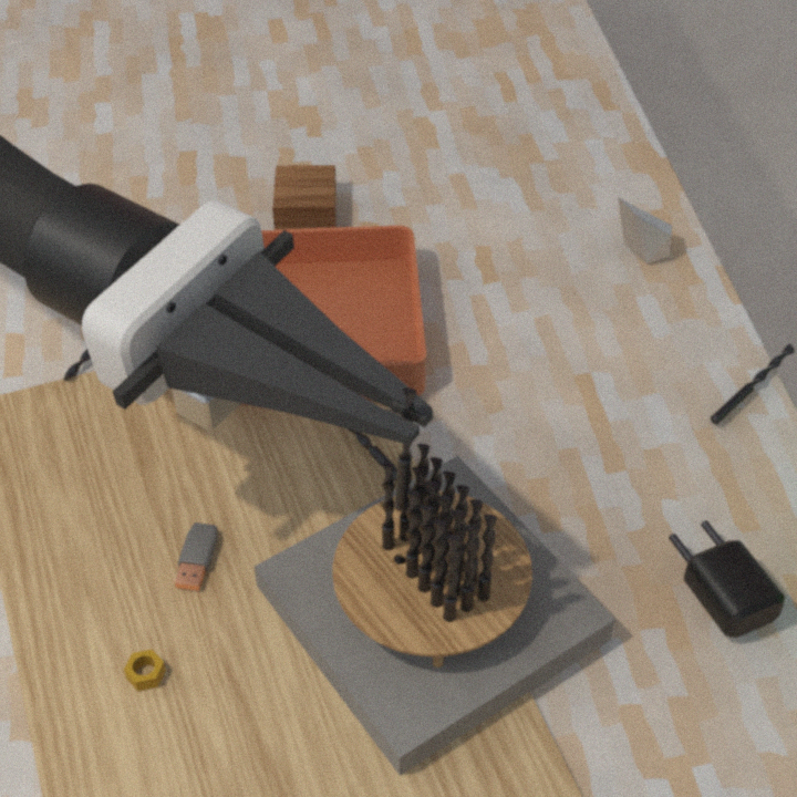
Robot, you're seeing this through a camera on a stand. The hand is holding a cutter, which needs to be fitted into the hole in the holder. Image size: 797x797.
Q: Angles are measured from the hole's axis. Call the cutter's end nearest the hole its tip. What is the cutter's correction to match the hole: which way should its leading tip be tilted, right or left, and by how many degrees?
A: Right, 2.2 degrees
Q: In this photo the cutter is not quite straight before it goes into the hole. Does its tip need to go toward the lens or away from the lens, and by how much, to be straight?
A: Toward the lens, 1.9°
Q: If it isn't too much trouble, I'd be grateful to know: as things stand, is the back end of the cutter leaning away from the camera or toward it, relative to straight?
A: Toward
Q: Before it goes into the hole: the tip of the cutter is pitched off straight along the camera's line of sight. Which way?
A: Away from the lens
